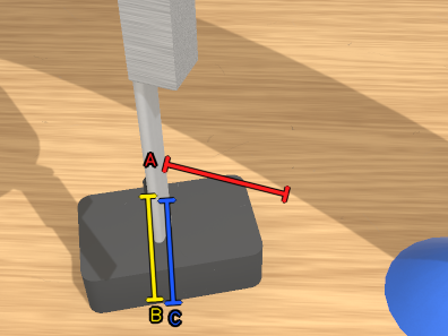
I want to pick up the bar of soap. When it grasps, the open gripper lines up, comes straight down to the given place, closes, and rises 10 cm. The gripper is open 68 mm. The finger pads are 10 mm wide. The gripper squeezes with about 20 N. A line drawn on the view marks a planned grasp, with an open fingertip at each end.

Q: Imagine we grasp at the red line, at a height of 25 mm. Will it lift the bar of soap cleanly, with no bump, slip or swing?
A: No.
